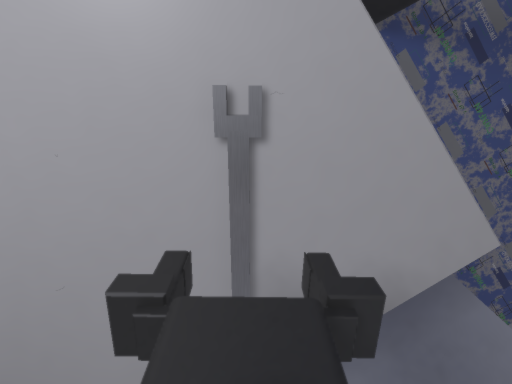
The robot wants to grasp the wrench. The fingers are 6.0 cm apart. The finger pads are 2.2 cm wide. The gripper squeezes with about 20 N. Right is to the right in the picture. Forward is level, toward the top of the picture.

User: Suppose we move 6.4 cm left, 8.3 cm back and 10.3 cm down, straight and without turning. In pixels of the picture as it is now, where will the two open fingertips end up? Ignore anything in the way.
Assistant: (149, 285) and (213, 285)

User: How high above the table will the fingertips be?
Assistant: 1.7 cm

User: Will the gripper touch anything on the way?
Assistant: No

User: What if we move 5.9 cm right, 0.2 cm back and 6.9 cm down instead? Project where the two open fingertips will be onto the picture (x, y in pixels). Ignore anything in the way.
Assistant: (287, 219) and (365, 221)

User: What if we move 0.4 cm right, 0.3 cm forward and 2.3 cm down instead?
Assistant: (204, 243) and (302, 244)

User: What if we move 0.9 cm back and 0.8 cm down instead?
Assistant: (195, 273) and (299, 274)

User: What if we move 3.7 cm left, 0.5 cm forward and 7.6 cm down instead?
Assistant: (160, 208) and (238, 209)

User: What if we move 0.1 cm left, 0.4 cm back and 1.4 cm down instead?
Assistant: (195, 260) and (297, 262)

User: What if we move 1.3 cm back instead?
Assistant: (193, 288) and (301, 290)

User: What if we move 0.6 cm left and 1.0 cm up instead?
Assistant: (175, 279) and (293, 281)

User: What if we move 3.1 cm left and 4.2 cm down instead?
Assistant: (157, 234) and (246, 235)
